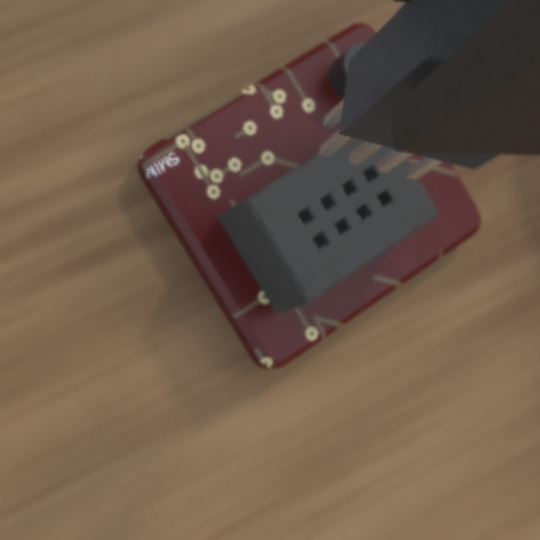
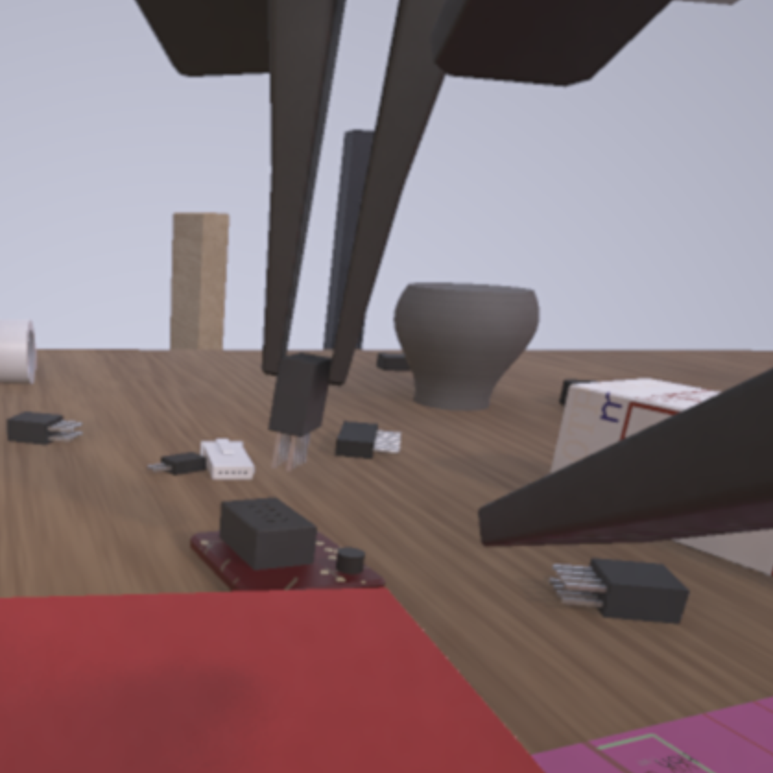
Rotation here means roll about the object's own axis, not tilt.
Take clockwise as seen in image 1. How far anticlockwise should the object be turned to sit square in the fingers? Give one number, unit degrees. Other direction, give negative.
+13.4

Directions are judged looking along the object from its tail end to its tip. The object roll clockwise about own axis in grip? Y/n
Yes

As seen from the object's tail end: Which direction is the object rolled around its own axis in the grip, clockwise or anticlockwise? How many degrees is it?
13.4° clockwise
